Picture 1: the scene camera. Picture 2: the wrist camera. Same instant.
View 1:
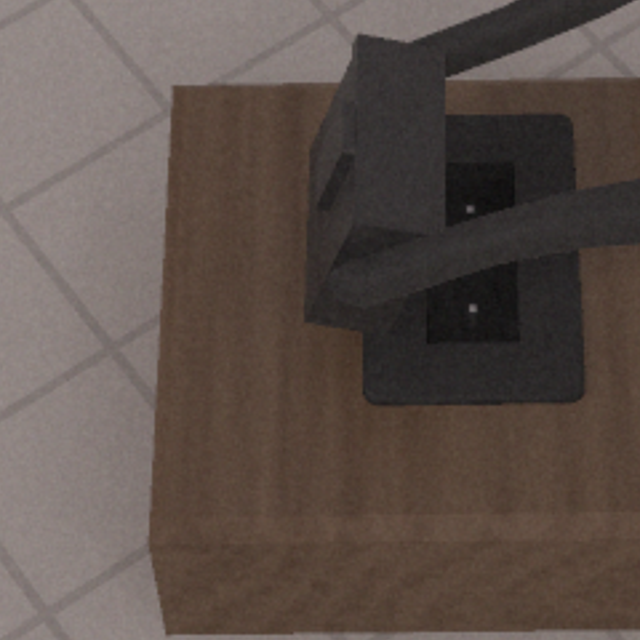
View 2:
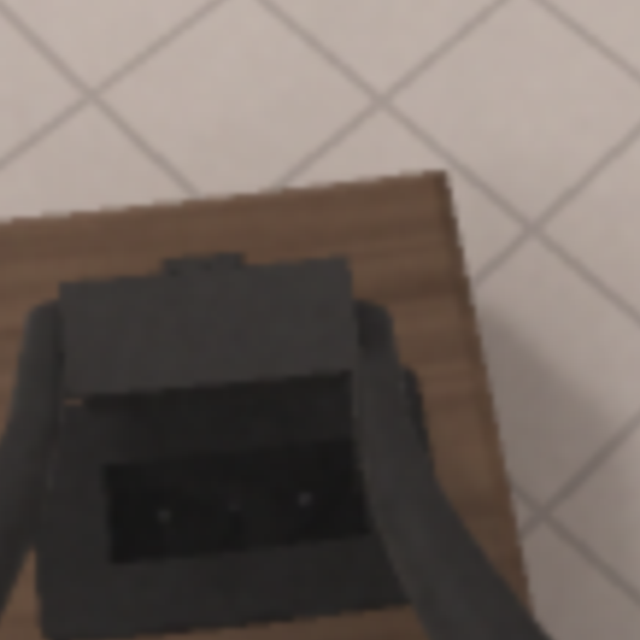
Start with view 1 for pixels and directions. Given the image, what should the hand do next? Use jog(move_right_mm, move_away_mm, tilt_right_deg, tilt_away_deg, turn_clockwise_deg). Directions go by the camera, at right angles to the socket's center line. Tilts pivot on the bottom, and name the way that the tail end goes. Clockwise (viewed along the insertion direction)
jog(12.6, 0.3, -18, 0, -1)

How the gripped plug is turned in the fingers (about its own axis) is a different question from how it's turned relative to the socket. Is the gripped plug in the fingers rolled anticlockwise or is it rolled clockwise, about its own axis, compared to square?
Anticlockwise

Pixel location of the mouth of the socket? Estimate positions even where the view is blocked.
(471, 250)

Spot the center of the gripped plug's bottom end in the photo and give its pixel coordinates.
(346, 242)

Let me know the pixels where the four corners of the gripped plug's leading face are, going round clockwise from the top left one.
(308, 151), (388, 165), (386, 337), (303, 324)

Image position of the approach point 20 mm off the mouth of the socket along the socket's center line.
(469, 137)

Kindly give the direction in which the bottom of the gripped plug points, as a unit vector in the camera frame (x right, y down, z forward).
[-0.27, 0.60, 0.75]

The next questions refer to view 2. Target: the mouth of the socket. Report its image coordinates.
(233, 500)

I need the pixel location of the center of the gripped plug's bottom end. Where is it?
(209, 356)

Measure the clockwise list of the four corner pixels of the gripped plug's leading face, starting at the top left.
(83, 319), (324, 297), (335, 392), (91, 415)

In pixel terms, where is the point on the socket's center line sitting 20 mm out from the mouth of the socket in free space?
(223, 411)

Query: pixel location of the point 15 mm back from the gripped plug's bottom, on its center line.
(209, 334)

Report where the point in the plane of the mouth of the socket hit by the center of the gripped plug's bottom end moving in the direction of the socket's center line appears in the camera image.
(210, 370)

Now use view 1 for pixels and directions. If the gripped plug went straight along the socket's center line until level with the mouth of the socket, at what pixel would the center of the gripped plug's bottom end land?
(347, 258)
